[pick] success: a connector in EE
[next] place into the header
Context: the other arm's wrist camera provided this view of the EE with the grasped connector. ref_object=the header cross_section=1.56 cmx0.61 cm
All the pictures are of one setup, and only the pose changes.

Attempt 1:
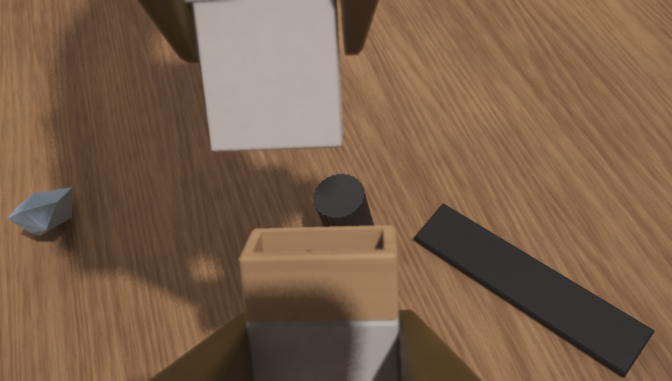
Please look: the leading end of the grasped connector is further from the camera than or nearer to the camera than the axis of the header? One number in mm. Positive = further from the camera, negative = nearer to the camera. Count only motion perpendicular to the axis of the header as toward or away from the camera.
2

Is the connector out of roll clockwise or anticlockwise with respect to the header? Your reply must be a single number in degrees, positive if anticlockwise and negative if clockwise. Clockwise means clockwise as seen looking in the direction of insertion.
0

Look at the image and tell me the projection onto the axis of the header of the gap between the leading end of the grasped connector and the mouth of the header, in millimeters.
12

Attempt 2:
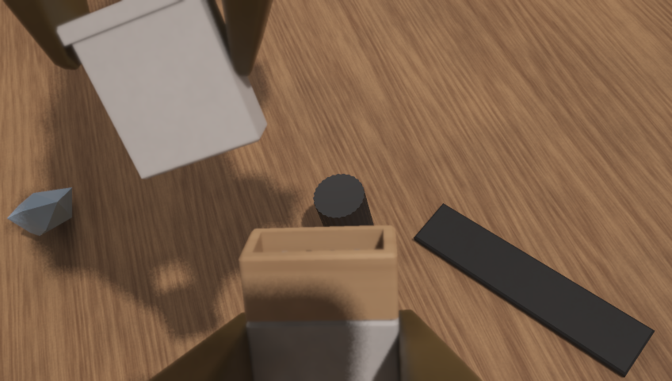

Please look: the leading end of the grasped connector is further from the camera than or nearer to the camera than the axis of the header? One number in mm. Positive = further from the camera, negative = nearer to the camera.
3

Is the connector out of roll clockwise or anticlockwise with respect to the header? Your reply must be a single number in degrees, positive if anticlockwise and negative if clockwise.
-1

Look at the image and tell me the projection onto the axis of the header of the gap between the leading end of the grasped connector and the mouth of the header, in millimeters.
11

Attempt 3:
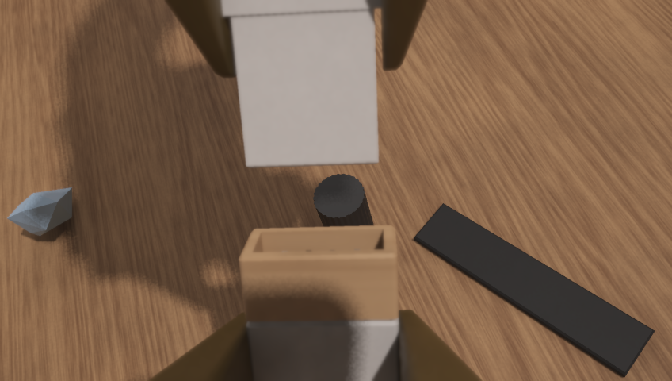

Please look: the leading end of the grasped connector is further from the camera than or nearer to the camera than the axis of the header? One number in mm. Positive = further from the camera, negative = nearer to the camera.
0

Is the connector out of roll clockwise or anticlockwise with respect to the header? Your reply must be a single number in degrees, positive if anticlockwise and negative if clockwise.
0

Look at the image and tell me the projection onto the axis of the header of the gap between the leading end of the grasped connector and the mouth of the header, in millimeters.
10
